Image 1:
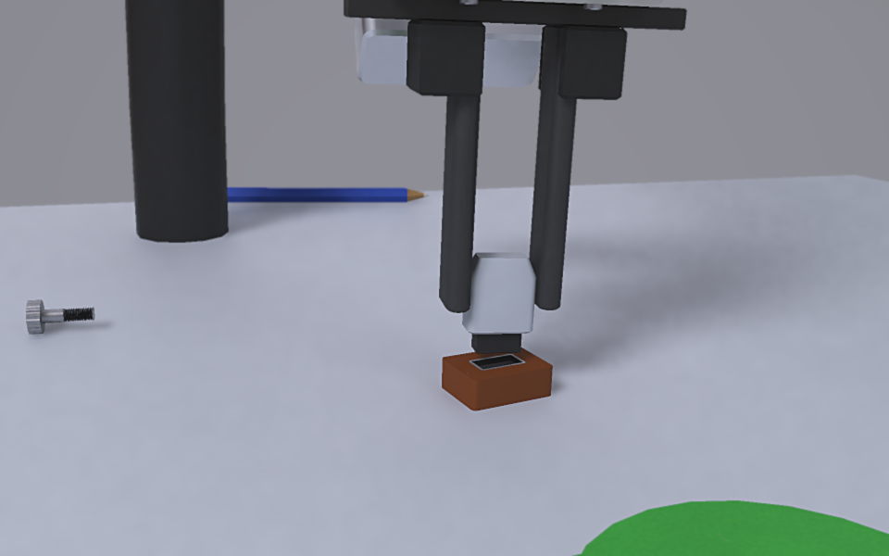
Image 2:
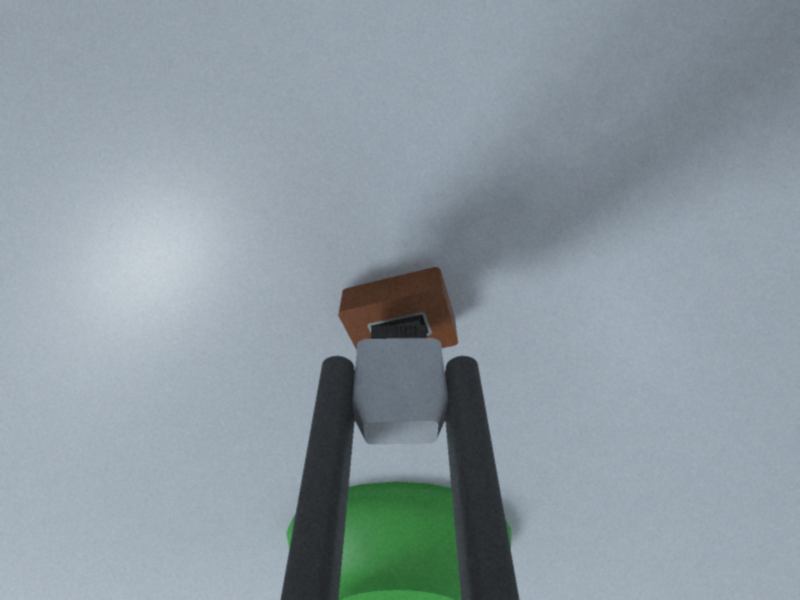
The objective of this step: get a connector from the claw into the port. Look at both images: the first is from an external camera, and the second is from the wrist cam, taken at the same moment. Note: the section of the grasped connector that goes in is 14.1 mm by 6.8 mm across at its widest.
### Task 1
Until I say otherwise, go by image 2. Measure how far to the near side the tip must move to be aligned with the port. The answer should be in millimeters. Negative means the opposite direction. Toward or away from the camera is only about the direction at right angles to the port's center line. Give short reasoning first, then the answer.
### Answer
Image 2: tip at (398, 334), port at (399, 329)
Image 1: tip at (495, 349), port at (497, 361)
Let g be the gap along the axis, d the offset away from image 2's camera, and s the offset to the right in image 2
s ≈ -0.3 mm
In image 2 it looks 1.4 mm out along the axis: 0.69 g + 0.72 d = 1.4
In image 1 it looks 3.7 mm out along the axis: 0.93 g - 0.34 d + 0.09 s = 3.7
Solving: g = 3.5 mm, d = -1.4 mm
Final answer: -1.4

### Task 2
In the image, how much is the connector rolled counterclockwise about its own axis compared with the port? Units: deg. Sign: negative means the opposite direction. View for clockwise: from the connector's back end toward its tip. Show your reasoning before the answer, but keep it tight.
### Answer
Across its tip, its midline runs from (371, 334) to (425, 334)
Matched to the port, that would run from (373, 340) to (424, 328)
So it's rolled about 17° clockwise
Final answer: -17

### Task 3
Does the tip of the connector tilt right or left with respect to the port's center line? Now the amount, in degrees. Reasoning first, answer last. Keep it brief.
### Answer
Tip at (398, 334)
30 mm back along its center line: (400, 432)
If it were straight, that would be at (397, 435)
The difference has a component of 3.5 px right
At about 4.77 px/mm, that's 3.5 / 4.77 = 0.7 mm
Its back end leans asin(0.7 / 30) = 1° that way, so its tip points left
Final answer: left, 1°

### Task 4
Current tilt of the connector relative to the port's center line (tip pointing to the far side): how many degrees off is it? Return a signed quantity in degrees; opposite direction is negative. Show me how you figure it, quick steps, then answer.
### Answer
If it were straight, the connector would be seen about 45° from end-on
It's seen about 43° from end-on
Its back end leans 45 - 43 = 2° to the near side, so its tip points to the far side
Final answer: 2

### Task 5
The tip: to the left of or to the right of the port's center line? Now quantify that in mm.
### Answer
left, 0.3 mm

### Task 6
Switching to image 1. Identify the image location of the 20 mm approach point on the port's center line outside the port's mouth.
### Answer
(500, 300)

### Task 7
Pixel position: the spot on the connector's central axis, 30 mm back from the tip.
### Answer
(501, 255)

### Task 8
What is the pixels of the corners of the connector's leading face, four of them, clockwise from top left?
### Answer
(471, 346), (514, 345), (520, 353), (476, 353)

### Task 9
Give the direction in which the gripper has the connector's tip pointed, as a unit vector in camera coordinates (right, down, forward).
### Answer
[-0.05, 0.97, 0.23]

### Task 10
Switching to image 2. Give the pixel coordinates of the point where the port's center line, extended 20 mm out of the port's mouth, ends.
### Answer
(399, 388)

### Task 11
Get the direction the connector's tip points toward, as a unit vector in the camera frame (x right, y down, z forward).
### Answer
[-0.02, -0.62, 0.78]

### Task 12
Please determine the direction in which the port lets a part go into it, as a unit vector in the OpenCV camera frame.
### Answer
[0.01, -0.64, 0.77]

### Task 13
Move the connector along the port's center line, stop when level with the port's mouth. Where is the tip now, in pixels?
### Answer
(398, 325)

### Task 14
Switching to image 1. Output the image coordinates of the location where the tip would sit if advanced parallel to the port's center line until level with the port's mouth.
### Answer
(495, 360)

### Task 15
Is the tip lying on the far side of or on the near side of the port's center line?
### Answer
far side

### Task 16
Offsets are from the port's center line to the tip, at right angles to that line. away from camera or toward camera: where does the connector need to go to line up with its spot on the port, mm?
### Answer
toward camera, 1.3 mm
